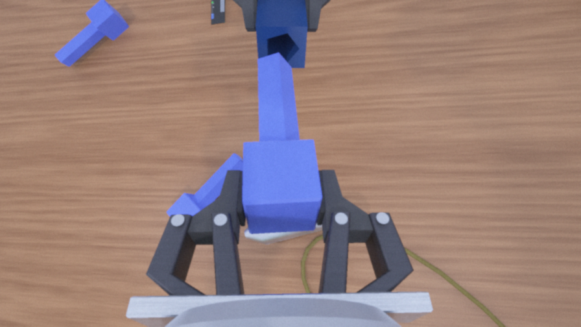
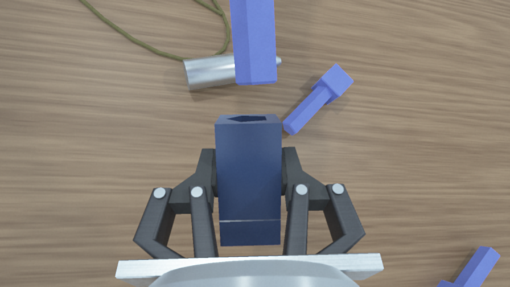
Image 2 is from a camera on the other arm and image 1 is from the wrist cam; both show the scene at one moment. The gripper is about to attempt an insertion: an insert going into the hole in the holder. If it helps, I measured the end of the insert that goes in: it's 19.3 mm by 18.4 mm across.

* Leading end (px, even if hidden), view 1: [273, 66]
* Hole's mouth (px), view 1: [281, 48]
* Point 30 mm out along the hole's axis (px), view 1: [282, 82]
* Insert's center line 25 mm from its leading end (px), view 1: [275, 97]
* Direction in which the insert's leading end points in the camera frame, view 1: [-0.07, -0.82, 0.57]
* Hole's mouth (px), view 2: [248, 118]
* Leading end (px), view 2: [258, 84]
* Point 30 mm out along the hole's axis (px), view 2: [246, 51]
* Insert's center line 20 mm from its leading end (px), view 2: [255, 38]
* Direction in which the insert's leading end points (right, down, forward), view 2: [0.06, 0.97, 0.23]
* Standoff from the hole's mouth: 15.8 mm
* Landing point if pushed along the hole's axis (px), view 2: [258, 118]
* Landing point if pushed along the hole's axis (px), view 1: [273, 49]
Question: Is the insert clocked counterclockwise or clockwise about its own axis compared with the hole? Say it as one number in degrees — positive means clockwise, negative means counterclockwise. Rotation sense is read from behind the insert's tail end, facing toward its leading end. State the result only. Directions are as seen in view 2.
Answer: 0
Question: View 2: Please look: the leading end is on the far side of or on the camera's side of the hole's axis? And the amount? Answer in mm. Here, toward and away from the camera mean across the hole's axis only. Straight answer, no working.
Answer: 0.6 mm to the far side
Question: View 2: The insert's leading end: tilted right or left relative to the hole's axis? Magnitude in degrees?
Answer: 3° right
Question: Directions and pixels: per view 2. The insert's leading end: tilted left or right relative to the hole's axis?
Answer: Right
